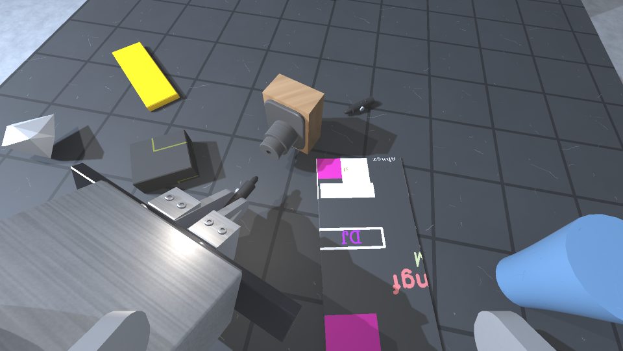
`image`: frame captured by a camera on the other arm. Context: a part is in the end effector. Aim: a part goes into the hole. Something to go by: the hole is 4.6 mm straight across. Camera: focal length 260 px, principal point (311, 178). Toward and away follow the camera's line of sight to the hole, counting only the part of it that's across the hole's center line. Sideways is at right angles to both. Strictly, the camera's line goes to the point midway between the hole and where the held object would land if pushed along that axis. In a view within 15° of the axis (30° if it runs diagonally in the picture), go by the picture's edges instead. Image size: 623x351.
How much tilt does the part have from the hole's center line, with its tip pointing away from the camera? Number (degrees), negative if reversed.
6

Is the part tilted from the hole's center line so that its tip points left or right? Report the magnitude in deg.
right, 3°

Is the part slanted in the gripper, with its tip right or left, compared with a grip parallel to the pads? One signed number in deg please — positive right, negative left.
0

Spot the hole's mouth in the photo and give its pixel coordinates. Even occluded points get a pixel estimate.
(269, 152)

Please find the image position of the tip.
(257, 176)

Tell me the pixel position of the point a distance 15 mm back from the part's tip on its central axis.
(242, 193)

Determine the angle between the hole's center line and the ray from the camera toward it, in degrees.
67°

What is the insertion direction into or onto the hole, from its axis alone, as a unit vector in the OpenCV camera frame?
[0.50, -0.77, 0.41]

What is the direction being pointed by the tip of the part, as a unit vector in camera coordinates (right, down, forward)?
[0.49, -0.70, 0.51]

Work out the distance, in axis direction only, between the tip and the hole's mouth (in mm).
19.2 mm

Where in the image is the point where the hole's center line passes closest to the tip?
(252, 173)

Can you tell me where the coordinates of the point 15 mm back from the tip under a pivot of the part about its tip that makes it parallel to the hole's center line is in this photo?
(243, 194)

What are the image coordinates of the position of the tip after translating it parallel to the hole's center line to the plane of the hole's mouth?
(273, 155)

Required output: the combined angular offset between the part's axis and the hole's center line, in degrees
7°
